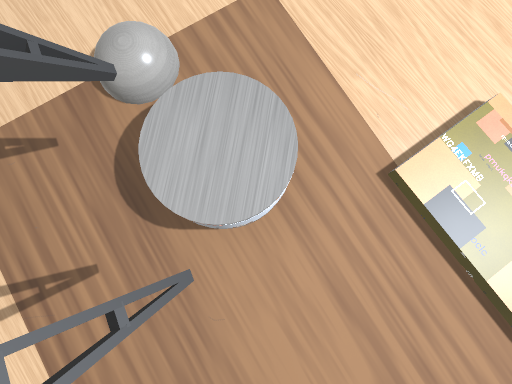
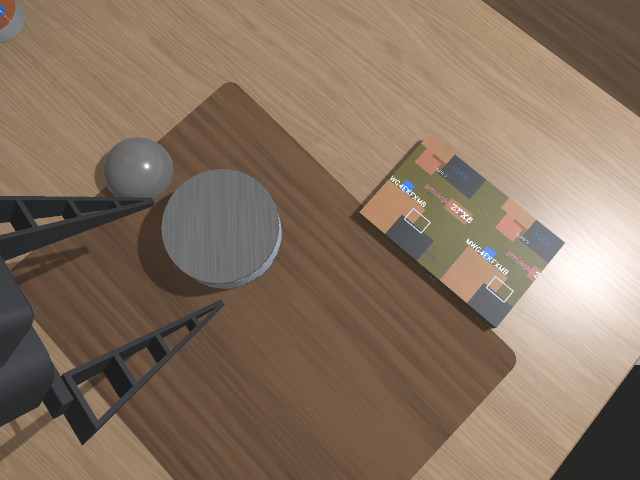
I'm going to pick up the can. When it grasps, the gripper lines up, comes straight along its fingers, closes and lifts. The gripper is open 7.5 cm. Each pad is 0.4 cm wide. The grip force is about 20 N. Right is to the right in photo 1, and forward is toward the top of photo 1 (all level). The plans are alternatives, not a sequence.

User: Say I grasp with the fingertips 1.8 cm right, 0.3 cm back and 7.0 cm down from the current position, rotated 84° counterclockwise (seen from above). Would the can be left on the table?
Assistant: Yes.

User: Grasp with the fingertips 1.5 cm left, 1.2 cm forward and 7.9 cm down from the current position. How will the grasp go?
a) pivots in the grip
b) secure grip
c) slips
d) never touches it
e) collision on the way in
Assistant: c

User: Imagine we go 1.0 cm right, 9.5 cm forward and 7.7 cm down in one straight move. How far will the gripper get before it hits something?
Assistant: About 8.4 cm

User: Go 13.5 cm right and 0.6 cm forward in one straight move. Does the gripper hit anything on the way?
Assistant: No.
